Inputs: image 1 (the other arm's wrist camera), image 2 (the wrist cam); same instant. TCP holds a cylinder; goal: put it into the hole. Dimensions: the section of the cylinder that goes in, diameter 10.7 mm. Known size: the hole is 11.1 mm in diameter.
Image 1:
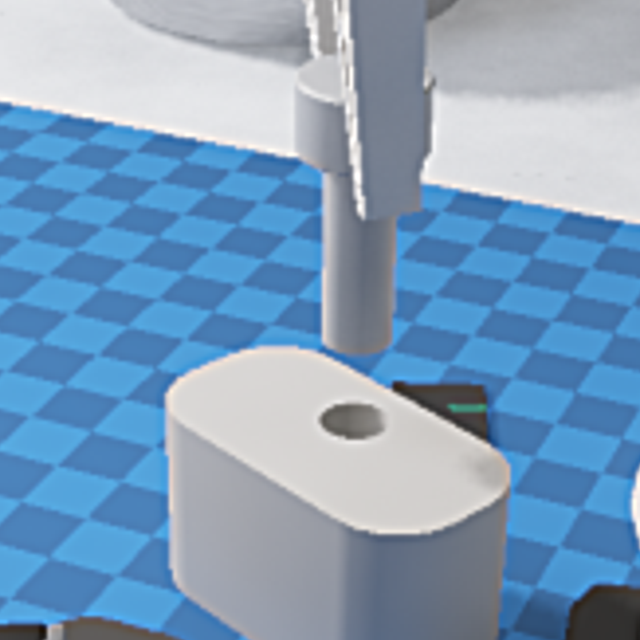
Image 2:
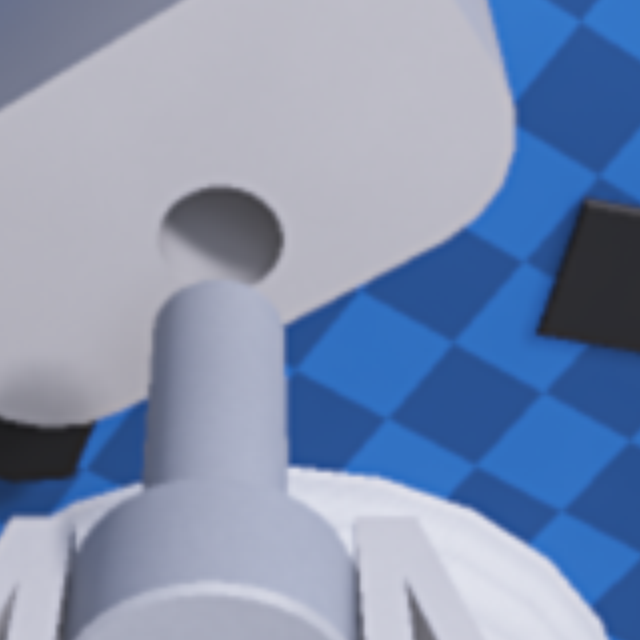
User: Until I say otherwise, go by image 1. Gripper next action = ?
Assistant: It's lined up and straight, so guide it straight in.
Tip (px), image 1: (357, 338)
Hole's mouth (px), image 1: (354, 420)
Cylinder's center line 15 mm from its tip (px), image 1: (359, 246)
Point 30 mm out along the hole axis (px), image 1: (359, 243)
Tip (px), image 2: (218, 334)
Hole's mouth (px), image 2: (220, 240)
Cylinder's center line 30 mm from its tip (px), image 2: (213, 585)
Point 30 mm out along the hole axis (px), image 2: (215, 453)
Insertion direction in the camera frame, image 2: [0.00, -0.58, 0.81]
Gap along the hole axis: 14.5 mm
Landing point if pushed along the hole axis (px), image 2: (220, 240)
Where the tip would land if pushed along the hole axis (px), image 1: (354, 420)
